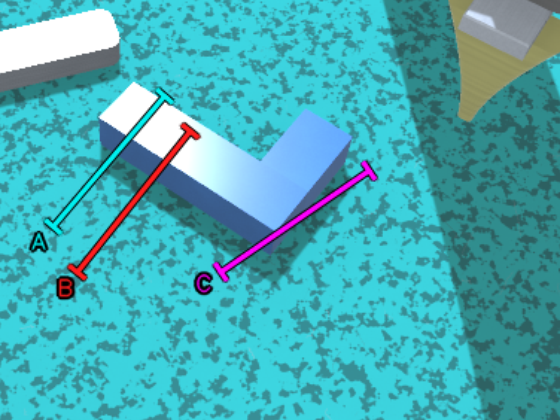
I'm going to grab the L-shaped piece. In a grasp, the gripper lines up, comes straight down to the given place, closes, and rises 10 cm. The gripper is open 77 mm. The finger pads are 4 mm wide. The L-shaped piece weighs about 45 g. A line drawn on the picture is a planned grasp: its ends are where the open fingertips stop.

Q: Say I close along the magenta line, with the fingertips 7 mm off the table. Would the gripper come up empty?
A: Yes
